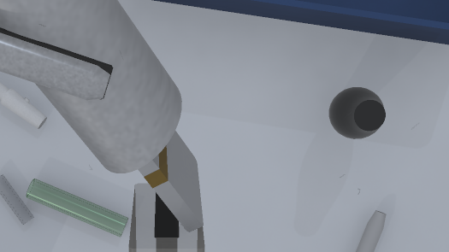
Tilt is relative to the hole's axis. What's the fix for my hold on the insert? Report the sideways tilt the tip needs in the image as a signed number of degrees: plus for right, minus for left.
-31°
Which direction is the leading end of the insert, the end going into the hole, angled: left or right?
right
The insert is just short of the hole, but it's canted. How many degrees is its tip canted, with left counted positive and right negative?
-31°
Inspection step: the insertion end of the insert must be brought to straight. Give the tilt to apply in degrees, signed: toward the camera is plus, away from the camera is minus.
18°
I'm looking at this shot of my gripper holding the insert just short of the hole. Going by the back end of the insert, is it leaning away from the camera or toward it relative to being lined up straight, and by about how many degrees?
Toward the camera, 18°
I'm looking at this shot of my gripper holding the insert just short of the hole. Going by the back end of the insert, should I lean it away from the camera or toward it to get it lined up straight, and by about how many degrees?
Away from the camera, 18°
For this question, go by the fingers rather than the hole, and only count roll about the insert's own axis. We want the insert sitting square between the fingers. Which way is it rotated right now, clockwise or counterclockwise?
Right now it's rotated clockwise, by 4°.
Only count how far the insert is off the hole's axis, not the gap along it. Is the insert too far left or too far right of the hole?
right
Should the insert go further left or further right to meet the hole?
left
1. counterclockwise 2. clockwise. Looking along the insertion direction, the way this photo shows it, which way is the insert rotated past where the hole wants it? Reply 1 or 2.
2
